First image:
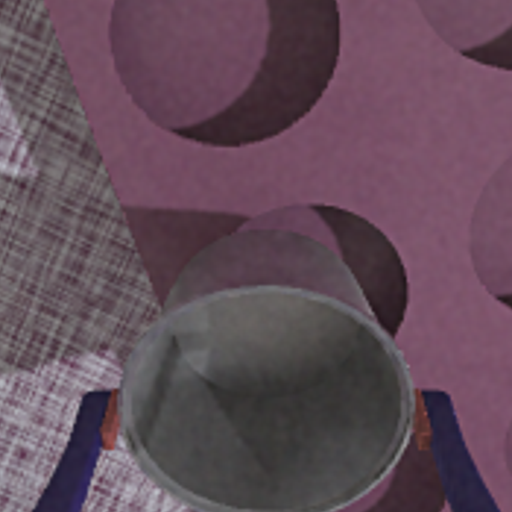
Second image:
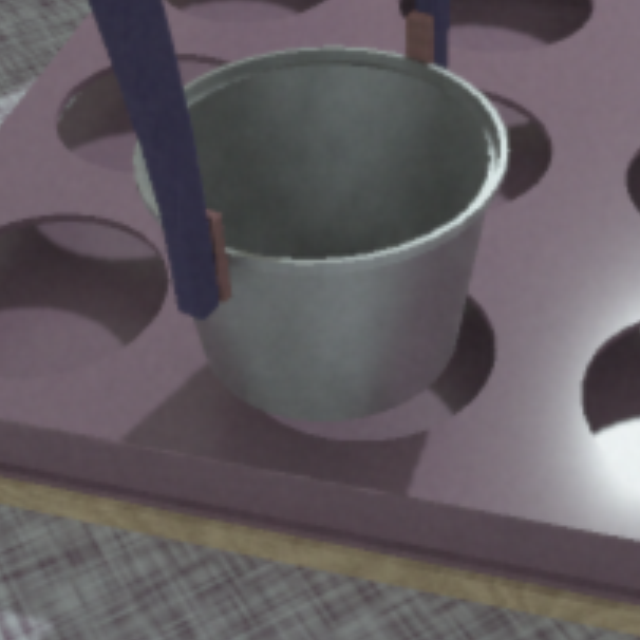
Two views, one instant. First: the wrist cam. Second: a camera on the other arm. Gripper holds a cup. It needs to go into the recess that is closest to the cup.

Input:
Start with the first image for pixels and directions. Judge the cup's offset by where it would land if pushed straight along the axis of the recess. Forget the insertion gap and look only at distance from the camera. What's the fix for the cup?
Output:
Move it away from the camera.
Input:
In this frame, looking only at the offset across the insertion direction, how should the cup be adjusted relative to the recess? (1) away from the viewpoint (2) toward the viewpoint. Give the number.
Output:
1
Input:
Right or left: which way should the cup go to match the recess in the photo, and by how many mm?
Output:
Right, 10 mm
